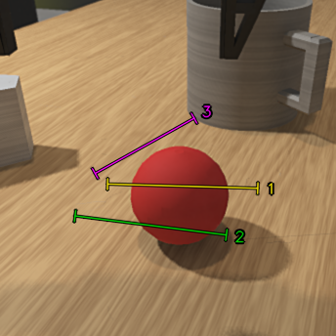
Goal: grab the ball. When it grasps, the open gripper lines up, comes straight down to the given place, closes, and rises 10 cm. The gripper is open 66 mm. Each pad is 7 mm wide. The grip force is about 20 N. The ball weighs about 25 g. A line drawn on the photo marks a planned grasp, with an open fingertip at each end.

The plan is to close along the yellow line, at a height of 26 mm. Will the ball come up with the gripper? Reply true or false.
true
